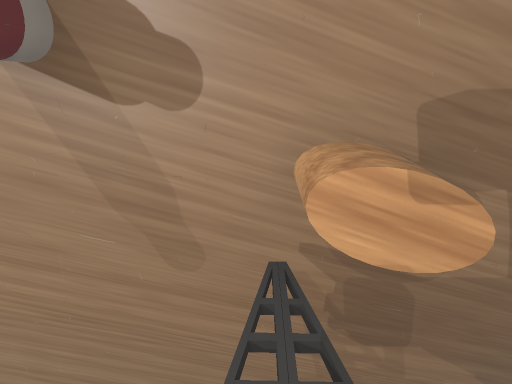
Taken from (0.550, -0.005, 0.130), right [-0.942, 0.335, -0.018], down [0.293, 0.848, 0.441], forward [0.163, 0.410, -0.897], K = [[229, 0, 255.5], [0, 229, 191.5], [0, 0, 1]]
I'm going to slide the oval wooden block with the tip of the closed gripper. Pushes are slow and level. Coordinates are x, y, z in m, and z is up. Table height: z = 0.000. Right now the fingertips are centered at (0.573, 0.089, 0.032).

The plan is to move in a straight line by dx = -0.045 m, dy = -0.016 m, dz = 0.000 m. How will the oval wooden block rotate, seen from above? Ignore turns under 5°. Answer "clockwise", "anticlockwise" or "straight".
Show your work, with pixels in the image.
The push goes from (277, 266) to (351, 222).
In the image, it goes mostly right.
The center of mass is at (381, 204). Projected to the push's height, it's at (392, 215).
The push's line passes above the center of mass.
Pushing right, above the center of mass, turns it clockwise.
Answer: clockwise

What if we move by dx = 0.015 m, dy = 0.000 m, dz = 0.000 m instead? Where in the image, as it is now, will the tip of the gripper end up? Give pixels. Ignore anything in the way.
(252, 272)

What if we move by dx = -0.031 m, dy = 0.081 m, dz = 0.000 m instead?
(354, 339)
